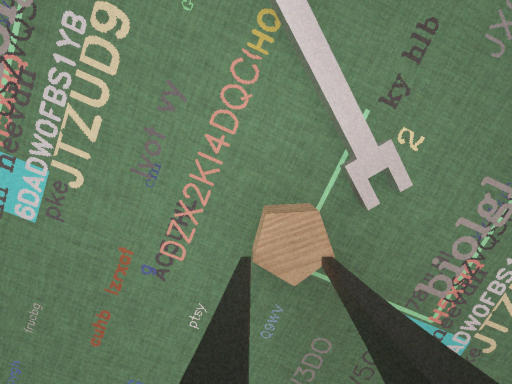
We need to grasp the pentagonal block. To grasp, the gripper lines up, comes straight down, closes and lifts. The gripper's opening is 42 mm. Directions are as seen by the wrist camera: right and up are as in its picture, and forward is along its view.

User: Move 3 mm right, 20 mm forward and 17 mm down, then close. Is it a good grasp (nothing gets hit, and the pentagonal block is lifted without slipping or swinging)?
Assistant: No.
